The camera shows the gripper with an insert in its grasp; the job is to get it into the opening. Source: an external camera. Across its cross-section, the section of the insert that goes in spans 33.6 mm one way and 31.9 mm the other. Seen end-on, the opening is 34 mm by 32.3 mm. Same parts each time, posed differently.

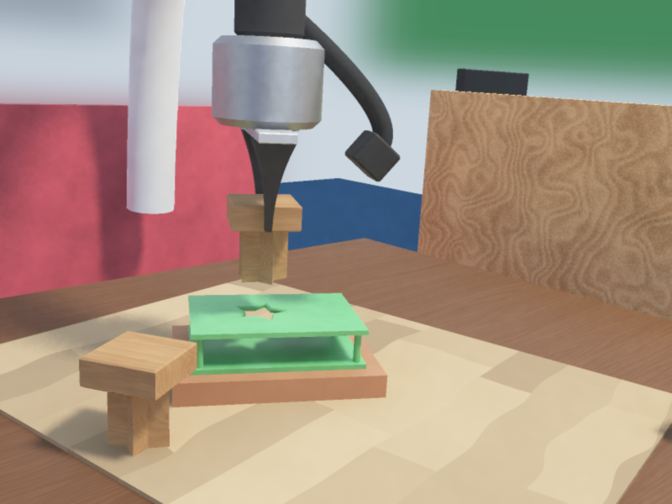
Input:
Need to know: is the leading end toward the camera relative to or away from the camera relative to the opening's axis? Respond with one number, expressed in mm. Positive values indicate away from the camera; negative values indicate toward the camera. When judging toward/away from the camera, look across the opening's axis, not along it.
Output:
0
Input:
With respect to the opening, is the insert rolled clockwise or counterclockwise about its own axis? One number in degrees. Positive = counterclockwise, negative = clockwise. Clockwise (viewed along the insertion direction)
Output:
0
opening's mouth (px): (260, 311)
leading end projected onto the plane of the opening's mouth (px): (260, 311)
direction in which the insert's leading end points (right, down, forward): [-0.05, 0.97, 0.24]

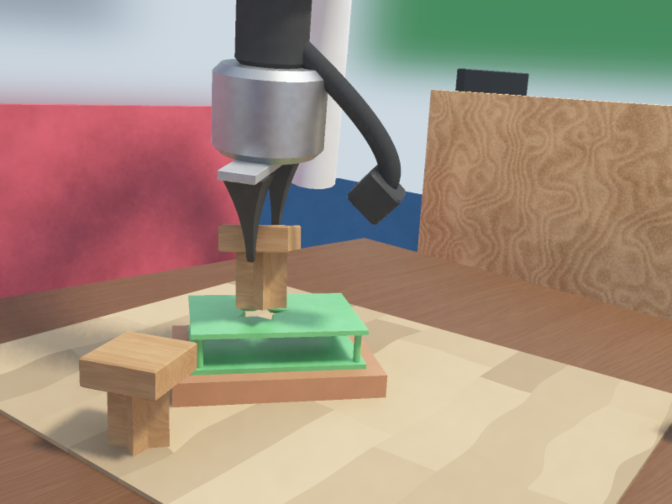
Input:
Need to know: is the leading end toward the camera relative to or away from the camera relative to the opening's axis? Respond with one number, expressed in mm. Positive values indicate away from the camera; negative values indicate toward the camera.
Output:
-19
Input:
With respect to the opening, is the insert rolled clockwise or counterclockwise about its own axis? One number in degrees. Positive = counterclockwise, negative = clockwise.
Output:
-20
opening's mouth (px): (260, 311)
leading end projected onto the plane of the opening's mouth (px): (260, 320)
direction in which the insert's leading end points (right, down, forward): [-0.01, 1.00, 0.04]

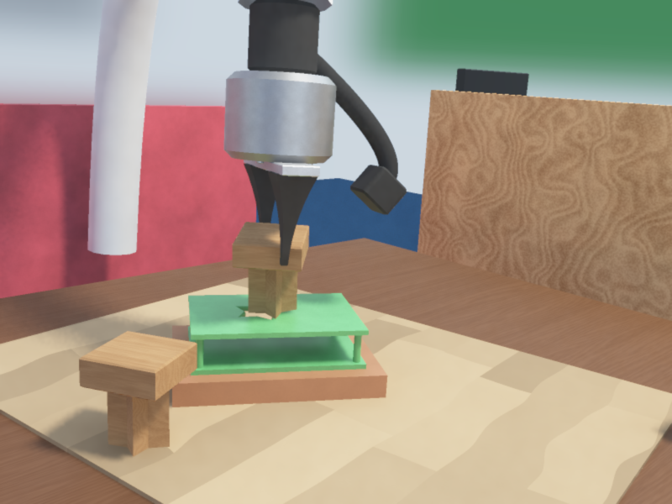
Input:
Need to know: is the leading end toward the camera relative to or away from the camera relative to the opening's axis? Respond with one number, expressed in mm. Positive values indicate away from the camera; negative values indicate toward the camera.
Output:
1
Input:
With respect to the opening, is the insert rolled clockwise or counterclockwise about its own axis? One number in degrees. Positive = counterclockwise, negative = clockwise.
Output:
-16
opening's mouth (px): (260, 311)
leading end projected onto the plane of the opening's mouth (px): (271, 310)
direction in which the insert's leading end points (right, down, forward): [-0.04, 0.93, 0.36]

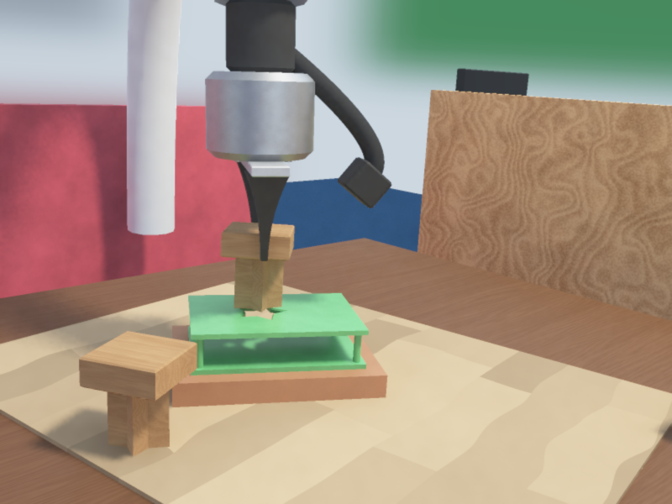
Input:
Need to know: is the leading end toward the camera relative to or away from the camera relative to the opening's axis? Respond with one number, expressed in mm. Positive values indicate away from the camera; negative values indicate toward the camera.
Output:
4
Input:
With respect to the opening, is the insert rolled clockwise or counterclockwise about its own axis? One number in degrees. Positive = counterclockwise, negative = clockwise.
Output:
-13
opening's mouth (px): (260, 311)
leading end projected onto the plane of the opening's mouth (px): (256, 309)
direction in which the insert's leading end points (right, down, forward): [-0.06, 0.98, 0.19]

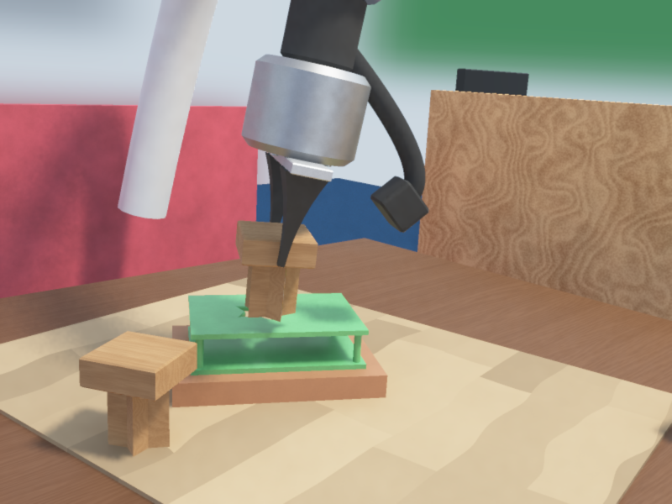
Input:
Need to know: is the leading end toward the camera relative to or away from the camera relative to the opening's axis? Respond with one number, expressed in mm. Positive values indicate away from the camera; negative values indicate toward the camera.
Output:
-32
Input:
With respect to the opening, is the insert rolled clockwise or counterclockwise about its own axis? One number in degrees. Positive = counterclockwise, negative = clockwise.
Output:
0
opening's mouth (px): (260, 311)
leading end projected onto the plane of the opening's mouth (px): (267, 327)
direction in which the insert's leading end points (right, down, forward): [-0.12, 0.96, 0.26]

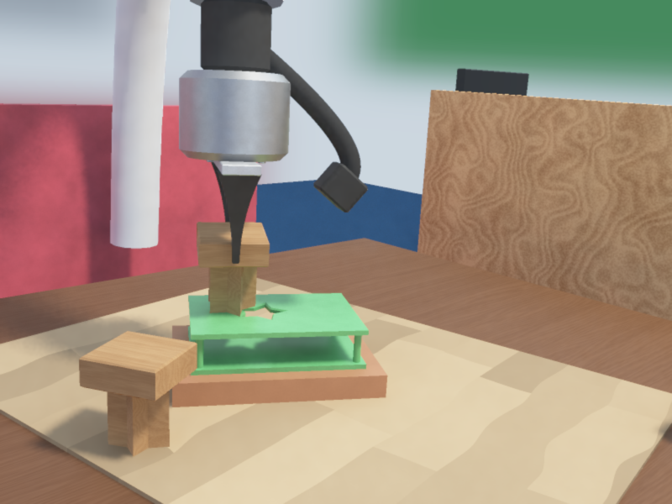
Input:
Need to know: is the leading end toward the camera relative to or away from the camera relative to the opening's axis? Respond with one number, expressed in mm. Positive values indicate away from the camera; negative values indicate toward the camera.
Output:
3
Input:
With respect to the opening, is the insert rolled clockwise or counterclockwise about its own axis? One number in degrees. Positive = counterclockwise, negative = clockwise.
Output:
0
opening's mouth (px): (260, 311)
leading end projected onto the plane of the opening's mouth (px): (229, 309)
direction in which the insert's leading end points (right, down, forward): [-0.07, 0.94, 0.33]

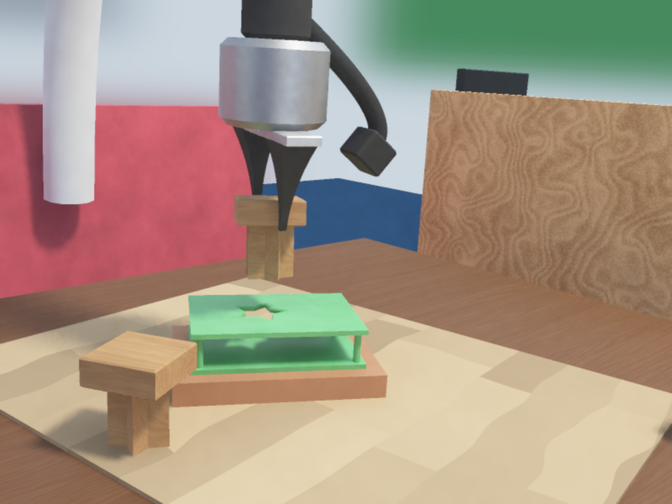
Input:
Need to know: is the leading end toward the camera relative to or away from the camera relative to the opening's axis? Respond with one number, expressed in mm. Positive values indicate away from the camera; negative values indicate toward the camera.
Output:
4
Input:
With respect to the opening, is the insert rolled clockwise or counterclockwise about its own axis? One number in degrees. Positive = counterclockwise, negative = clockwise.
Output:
-2
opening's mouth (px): (260, 311)
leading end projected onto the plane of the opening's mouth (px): (266, 309)
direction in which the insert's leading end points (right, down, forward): [-0.03, 0.99, 0.14]

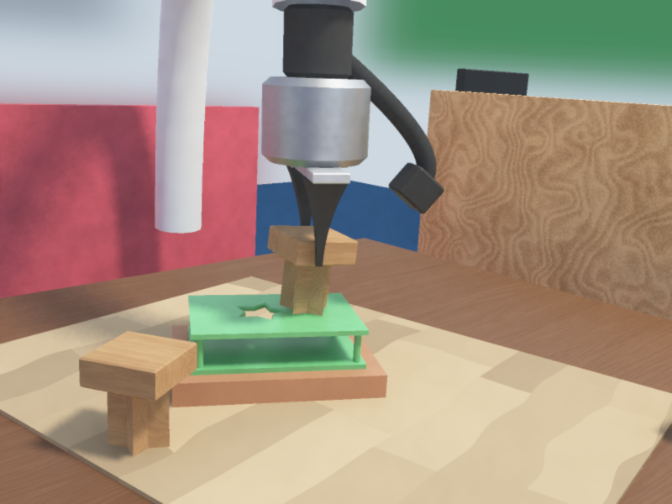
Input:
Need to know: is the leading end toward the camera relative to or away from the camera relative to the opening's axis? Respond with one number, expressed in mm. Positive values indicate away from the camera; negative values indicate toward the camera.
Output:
5
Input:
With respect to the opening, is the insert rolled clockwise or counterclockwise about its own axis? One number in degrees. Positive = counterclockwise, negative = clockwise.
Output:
17
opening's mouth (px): (260, 311)
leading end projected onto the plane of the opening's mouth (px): (304, 310)
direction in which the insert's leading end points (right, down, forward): [-0.12, 0.97, 0.23]
